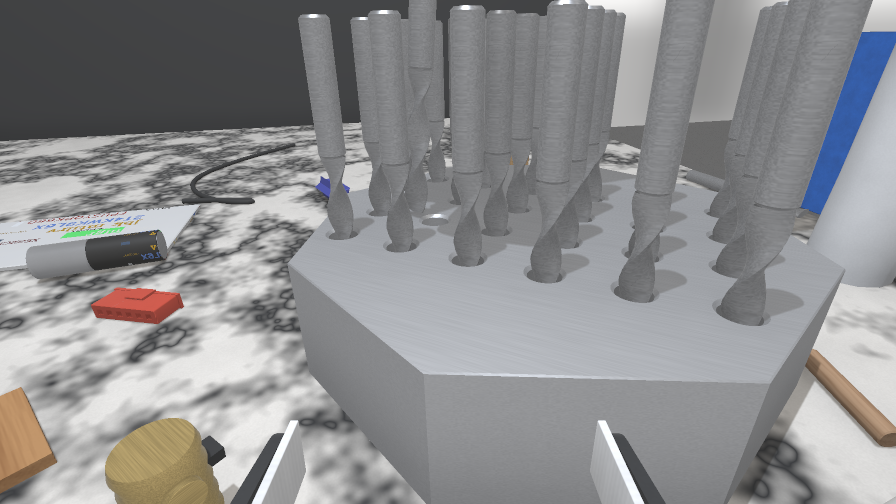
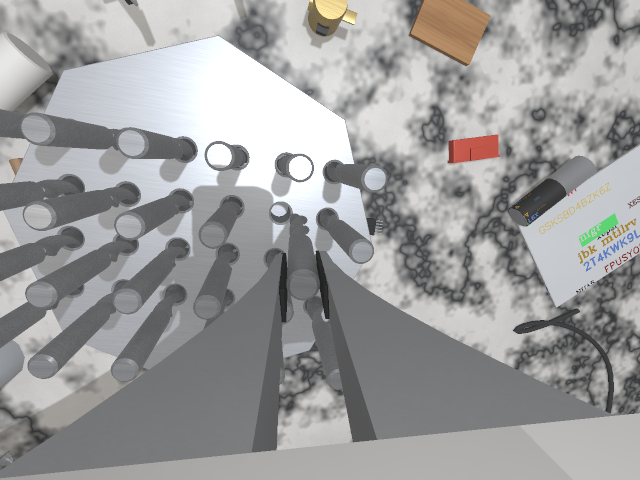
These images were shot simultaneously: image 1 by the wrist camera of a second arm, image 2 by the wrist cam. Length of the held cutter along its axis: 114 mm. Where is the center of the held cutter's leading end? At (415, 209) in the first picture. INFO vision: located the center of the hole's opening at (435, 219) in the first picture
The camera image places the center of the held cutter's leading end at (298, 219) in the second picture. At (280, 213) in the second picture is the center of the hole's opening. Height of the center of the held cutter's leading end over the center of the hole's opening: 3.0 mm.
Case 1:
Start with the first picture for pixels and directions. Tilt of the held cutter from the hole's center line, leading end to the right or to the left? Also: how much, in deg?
left, 5°
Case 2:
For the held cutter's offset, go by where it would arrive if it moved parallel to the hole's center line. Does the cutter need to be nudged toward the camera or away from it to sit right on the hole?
Toward it
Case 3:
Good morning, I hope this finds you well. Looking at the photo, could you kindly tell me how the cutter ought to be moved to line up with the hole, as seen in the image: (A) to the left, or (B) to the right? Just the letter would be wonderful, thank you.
B
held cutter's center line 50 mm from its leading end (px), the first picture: (419, 101)
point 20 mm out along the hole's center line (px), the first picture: (433, 178)
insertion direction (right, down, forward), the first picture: [0.02, 0.90, 0.44]
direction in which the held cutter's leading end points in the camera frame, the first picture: [-0.06, 0.90, 0.43]
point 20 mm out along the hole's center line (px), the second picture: (282, 218)
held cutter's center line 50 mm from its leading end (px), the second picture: (299, 238)
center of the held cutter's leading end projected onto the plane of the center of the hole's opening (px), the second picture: (298, 218)
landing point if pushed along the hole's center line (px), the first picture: (416, 215)
